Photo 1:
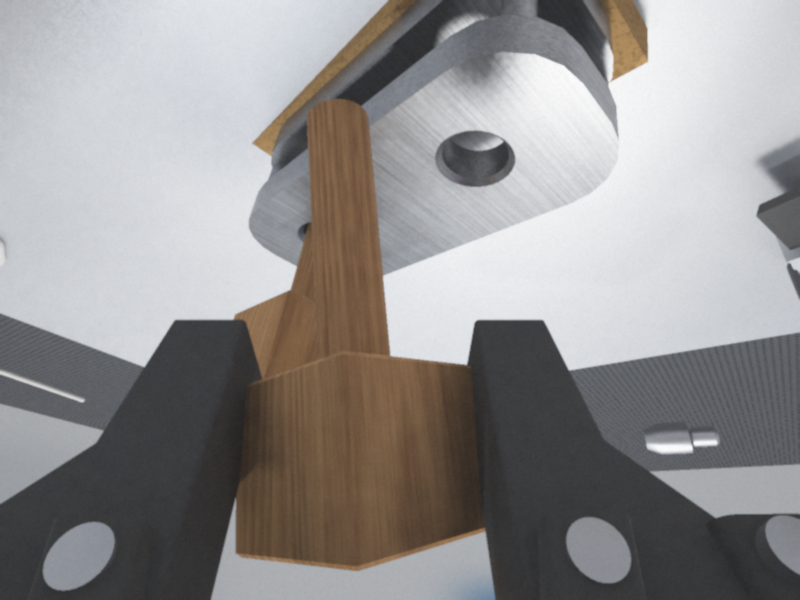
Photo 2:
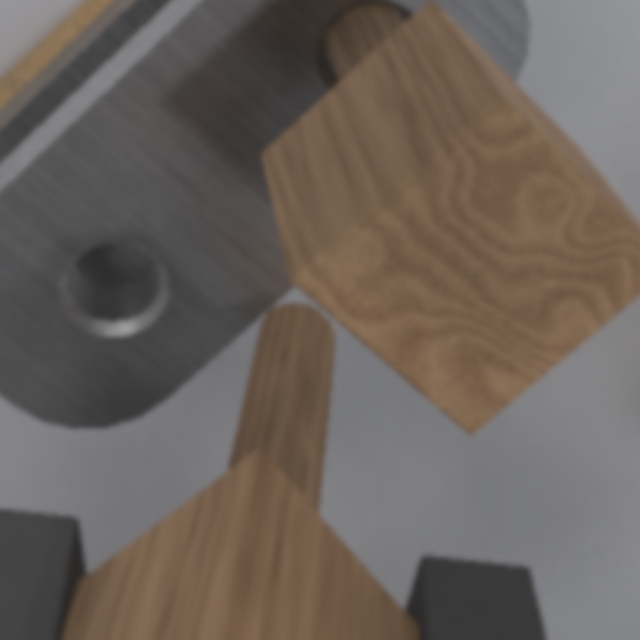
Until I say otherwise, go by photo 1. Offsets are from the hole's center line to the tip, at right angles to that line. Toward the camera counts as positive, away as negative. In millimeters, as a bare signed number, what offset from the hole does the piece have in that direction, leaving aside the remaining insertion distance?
3.9

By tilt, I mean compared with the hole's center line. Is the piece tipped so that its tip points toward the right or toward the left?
Its tip points toward the left.

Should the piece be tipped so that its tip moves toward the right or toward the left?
Its tip should move toward the right.

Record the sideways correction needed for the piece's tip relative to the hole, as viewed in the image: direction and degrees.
Right, 15°

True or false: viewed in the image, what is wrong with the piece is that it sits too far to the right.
False

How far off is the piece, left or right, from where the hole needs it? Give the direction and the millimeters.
21.8 mm left

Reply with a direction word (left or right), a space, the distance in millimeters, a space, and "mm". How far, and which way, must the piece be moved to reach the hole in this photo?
right 21.8 mm

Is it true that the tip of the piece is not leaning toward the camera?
No

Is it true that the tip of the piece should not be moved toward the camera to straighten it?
Yes
